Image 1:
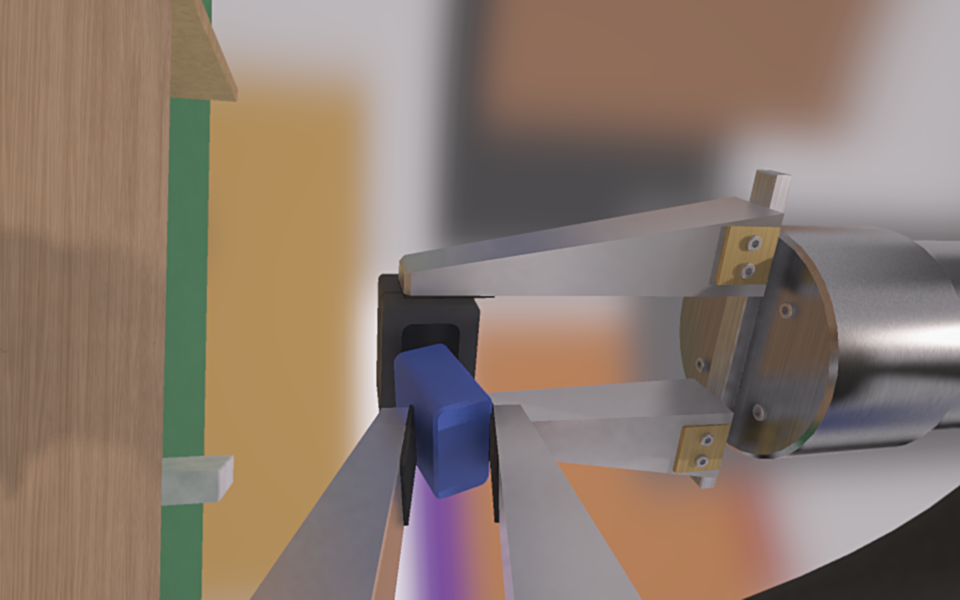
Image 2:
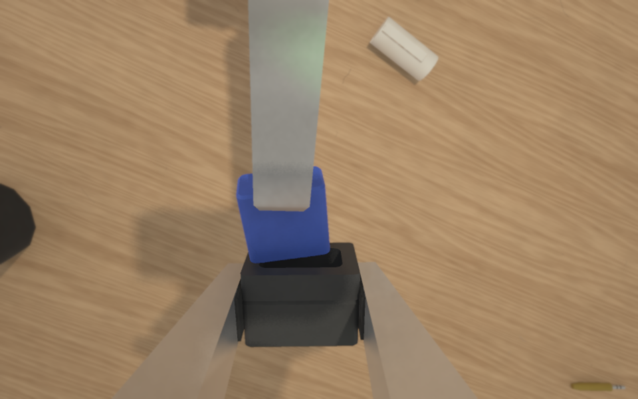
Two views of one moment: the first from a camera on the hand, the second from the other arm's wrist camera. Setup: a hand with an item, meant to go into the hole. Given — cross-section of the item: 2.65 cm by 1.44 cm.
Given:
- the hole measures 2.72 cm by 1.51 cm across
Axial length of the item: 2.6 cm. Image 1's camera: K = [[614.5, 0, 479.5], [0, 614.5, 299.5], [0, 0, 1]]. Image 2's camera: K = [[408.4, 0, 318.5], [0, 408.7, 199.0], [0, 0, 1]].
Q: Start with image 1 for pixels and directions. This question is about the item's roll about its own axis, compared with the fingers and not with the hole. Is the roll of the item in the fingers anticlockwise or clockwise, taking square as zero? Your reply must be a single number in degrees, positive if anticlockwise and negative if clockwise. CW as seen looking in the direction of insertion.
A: -2
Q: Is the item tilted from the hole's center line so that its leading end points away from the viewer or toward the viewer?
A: Toward
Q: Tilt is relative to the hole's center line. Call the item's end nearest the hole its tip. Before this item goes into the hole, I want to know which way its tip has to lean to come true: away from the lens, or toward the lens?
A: Away from the lens
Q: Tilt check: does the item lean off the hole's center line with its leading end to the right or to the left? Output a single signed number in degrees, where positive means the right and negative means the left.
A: -14
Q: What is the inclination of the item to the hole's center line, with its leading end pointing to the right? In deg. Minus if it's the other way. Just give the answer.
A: -14
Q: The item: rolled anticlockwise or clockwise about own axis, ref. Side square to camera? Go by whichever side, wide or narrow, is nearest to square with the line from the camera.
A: Clockwise
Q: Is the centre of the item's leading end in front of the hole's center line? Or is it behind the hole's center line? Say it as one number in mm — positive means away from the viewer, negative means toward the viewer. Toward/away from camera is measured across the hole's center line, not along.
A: 3.2
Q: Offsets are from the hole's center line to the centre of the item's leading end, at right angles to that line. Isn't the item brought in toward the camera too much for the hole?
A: No
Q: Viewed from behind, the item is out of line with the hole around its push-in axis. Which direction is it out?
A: Counterclockwise
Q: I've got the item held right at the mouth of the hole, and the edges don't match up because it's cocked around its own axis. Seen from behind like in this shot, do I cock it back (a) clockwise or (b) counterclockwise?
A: a
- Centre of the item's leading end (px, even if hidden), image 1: x=420, y=389
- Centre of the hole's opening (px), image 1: x=429, y=371
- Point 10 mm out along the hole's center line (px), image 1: x=434, y=389
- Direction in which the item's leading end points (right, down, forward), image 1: [-0.45, -0.41, 0.79]
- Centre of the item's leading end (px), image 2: x=289, y=246
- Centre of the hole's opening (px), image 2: x=301, y=257
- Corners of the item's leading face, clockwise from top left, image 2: x=253, y=239, x=323, y=230, x=328, y=254, x=252, y=264
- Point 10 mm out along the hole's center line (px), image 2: x=300, y=229
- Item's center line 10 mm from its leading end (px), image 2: x=286, y=222
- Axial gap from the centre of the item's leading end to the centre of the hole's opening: 2.9 mm
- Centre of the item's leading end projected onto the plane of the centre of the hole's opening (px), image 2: x=289, y=254
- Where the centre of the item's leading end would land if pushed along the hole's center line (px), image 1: x=419, y=384
